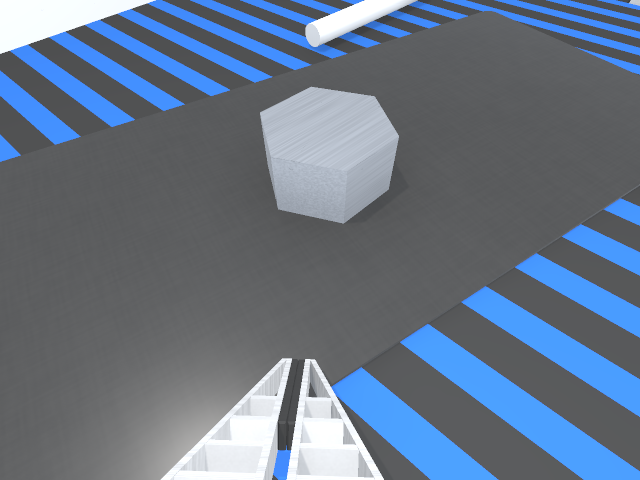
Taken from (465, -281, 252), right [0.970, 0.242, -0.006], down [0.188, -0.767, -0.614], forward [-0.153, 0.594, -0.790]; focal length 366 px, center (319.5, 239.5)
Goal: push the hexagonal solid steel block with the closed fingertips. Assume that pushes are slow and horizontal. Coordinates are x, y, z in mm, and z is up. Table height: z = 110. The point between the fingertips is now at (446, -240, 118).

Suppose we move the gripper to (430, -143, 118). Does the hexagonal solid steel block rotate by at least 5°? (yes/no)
no

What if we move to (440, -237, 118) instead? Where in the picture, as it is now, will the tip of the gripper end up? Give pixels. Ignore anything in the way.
(285, 358)

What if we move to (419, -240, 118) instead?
(230, 352)
